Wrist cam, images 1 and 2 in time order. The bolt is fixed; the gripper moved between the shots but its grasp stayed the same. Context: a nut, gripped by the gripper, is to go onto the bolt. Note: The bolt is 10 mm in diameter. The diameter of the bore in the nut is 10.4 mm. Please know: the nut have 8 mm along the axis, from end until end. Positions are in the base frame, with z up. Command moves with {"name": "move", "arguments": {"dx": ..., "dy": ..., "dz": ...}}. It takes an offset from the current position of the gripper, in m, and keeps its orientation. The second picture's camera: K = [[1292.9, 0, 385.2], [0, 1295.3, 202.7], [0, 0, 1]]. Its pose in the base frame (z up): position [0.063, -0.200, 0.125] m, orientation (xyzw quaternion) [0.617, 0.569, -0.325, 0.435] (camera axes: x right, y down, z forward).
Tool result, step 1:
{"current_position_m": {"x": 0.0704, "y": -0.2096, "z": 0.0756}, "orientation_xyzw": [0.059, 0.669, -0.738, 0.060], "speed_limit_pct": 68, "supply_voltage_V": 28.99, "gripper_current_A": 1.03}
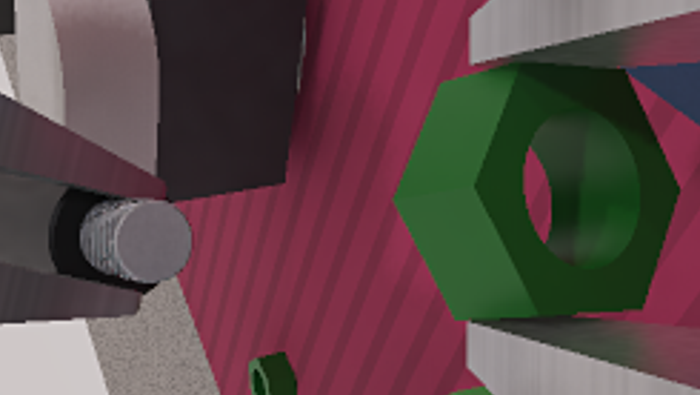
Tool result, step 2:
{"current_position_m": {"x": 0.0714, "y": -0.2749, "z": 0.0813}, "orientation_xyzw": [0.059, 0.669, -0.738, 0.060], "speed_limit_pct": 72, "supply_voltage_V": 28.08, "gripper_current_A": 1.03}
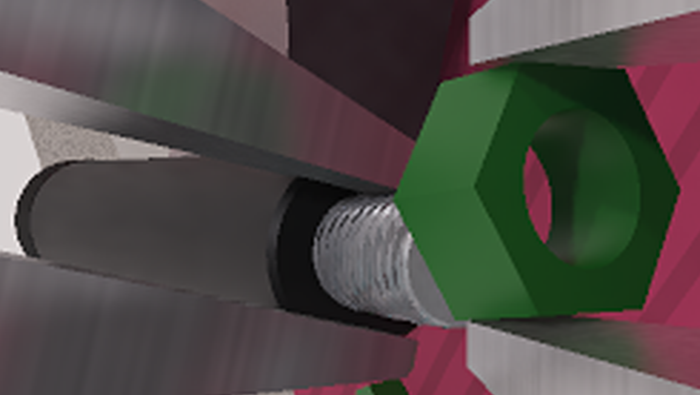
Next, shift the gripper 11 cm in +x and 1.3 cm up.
{"name": "move", "arguments": {"dx": 0.1100, "dy": 0.0000, "dz": 0.0130}}
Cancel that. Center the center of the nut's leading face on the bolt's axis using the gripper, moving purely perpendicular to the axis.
{"name": "move", "arguments": {"dx": 0.0044, "dy": 0.0000, "dz": 0.0008}}
